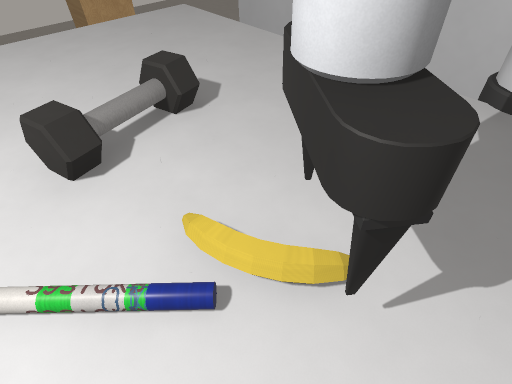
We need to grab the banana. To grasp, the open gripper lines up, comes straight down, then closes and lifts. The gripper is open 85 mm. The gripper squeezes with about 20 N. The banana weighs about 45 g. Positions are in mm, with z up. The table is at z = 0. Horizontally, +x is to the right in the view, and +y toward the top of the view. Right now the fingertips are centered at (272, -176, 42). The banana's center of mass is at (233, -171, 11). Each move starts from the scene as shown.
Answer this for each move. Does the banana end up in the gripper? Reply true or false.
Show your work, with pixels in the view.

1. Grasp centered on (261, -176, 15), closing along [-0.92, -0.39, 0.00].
Open fingertips: (242, 277) and (357, 233)
Their height above the table: 15 mm
Way in: clear.
The fingers overlap it by 8 mm from their tips.
They meet a corner or a slope.
That's too steep for friction to hold.
Answer: false

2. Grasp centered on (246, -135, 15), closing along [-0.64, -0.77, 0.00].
Open fingertips: (238, 245) and (308, 180)
Their height above the table: 15 mm
Way in: a finger hits the banana at (239, 239).
Answer: false
